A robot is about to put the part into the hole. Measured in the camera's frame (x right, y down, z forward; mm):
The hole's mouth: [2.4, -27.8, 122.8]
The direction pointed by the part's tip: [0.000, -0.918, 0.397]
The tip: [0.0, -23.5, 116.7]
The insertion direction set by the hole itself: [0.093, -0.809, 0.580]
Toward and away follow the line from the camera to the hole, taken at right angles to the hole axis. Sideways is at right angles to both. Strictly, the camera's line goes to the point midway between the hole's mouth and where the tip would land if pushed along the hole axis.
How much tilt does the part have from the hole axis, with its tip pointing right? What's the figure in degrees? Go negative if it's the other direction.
-6.3
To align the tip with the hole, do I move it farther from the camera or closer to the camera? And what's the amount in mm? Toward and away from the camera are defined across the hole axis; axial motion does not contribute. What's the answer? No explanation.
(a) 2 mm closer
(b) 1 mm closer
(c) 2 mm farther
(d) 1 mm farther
c
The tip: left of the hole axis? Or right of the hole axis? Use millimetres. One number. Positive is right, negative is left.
-2
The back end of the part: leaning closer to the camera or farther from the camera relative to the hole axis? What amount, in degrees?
farther, 11.8°
